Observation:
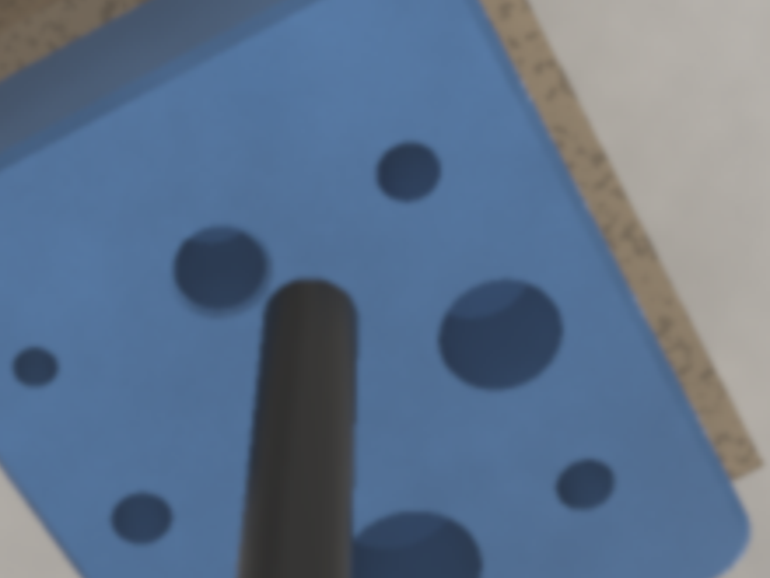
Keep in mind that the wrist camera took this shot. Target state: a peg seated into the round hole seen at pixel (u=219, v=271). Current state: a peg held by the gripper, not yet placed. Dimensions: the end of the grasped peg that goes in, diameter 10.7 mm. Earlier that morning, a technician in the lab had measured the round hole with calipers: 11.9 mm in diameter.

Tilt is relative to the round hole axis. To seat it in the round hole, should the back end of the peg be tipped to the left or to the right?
right
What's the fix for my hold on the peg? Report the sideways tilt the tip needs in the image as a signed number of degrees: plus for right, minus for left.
-8°
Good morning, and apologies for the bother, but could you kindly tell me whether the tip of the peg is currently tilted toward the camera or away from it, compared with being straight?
Toward
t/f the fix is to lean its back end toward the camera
true
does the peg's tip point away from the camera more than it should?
no
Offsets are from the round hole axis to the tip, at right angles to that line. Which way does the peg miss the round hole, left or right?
right
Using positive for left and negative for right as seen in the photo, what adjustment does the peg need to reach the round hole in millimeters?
+10 mm
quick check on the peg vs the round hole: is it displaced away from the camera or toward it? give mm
toward the camera, 9 mm
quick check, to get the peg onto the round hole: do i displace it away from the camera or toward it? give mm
away from the camera, 9 mm
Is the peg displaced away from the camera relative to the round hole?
No
